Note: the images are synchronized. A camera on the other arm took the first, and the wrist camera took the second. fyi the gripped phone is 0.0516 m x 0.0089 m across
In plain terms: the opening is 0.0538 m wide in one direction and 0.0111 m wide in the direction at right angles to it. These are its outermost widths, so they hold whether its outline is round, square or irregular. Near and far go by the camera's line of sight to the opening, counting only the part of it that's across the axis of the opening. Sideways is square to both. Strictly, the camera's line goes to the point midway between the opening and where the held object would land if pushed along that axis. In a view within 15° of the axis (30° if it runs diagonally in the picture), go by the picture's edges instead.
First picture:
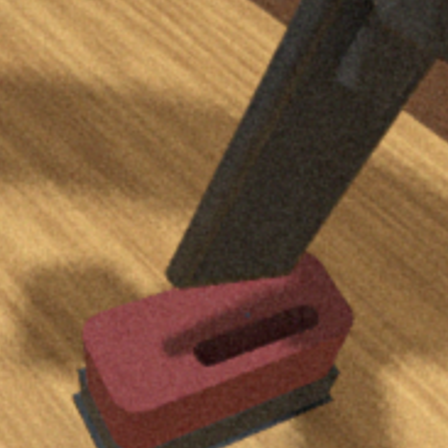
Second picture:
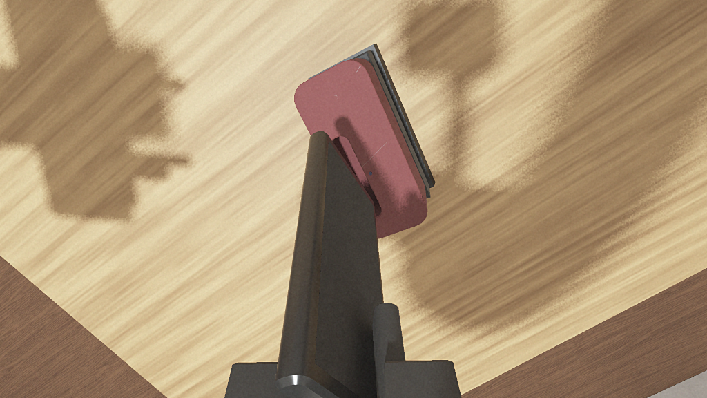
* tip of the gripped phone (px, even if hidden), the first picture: (230, 275)
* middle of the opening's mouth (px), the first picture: (258, 333)
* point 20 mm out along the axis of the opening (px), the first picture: (268, 303)
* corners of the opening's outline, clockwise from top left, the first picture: (189, 344), (310, 301), (323, 322), (202, 368)
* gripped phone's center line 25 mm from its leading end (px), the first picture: (263, 219)
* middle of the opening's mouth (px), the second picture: (356, 179)
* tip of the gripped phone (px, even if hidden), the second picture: (344, 172)
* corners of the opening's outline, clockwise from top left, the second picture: (327, 141), (344, 134), (383, 214), (367, 220)
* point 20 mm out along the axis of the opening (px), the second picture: (351, 191)
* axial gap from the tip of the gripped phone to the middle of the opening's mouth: 35.9 mm
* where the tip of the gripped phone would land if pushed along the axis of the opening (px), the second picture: (354, 152)
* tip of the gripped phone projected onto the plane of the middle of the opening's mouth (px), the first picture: (217, 333)
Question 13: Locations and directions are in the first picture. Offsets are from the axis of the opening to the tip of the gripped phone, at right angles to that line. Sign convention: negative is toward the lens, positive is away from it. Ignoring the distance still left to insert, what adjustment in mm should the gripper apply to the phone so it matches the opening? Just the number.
5.2
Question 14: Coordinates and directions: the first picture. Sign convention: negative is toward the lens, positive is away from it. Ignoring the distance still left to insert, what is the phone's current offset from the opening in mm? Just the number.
-5.2
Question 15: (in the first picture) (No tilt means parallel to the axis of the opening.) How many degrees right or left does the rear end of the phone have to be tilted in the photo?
14° left.
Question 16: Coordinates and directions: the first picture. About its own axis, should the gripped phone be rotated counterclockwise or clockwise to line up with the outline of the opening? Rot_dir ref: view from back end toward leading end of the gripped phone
clockwise
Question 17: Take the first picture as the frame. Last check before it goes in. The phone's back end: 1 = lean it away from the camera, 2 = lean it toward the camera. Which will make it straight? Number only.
2
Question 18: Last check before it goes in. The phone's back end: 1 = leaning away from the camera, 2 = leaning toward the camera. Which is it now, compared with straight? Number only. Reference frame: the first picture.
1
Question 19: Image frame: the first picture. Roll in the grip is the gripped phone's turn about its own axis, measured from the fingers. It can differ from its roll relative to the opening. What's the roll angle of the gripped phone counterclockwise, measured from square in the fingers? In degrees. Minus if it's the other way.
30
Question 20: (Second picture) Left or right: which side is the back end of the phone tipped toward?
Right
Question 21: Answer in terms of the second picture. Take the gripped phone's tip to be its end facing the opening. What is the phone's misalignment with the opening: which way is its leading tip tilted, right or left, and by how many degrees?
Left, 15 degrees
